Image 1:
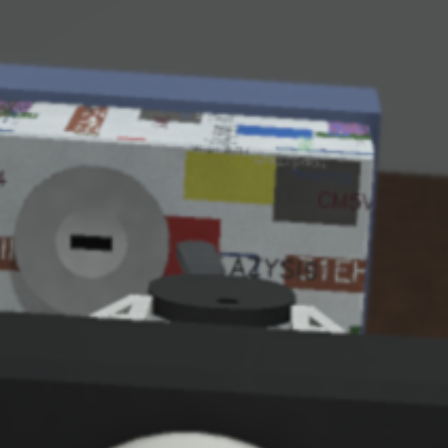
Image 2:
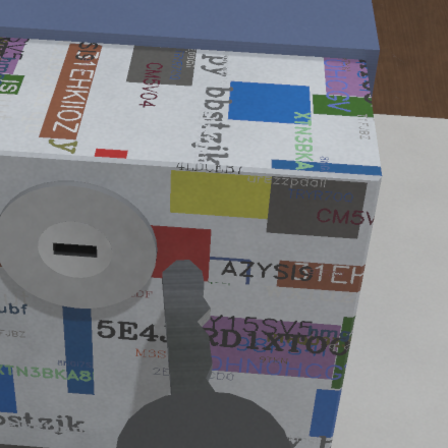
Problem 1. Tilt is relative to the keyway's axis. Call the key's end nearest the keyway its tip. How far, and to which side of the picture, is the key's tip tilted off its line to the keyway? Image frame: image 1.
8° to the left
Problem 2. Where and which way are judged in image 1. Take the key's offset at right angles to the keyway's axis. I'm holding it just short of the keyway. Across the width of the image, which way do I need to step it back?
To the left.
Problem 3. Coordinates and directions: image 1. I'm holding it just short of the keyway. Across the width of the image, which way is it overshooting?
To the right.
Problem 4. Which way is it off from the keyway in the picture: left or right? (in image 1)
Right
